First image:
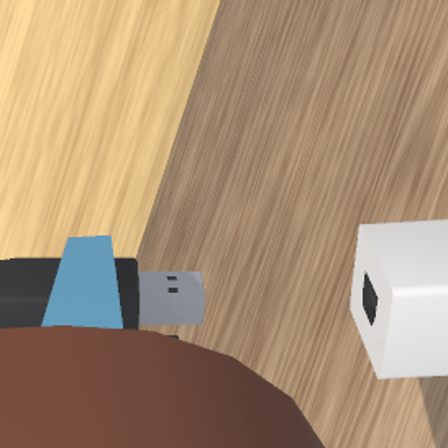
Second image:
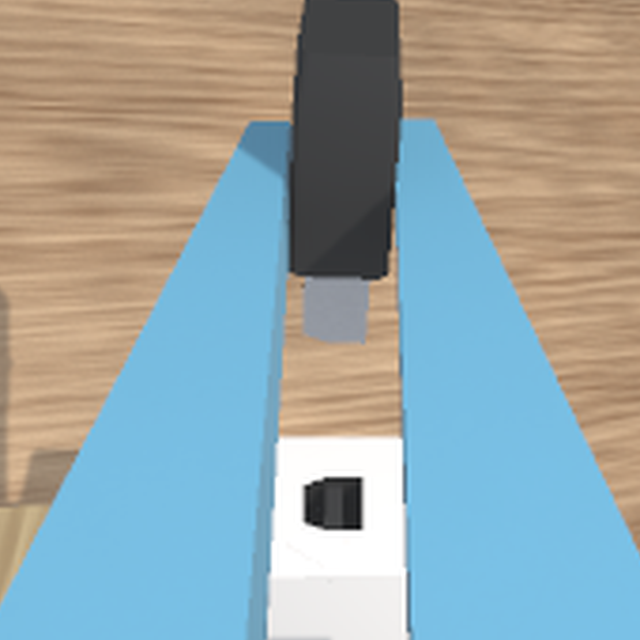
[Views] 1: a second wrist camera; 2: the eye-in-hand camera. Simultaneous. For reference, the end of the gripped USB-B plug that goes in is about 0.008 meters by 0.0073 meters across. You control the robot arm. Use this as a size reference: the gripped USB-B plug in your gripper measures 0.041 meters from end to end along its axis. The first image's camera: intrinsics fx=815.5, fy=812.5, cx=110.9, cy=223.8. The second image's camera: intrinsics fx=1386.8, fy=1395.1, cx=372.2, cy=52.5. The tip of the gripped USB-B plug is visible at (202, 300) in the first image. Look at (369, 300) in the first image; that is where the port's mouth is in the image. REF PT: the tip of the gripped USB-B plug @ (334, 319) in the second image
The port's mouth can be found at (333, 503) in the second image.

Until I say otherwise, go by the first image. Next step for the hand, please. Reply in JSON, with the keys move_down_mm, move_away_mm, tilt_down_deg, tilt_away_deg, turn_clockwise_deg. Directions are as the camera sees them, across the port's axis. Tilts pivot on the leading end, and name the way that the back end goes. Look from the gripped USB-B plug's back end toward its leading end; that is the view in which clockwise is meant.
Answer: {"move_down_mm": 1.8, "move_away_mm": -0.7, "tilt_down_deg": 3, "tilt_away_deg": 3, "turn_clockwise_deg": 0}
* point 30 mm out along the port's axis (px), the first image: (205, 309)
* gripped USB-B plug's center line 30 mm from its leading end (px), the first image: (40, 300)
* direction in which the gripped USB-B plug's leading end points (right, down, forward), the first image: [1.00, 0.00, 0.01]
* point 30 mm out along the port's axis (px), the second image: (325, 332)
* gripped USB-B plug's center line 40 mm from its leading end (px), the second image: (350, 29)
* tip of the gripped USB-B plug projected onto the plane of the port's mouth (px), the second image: (340, 492)
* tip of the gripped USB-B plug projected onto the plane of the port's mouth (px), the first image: (367, 290)
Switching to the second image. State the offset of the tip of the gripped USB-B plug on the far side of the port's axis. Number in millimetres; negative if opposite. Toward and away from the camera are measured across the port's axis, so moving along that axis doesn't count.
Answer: 1.6
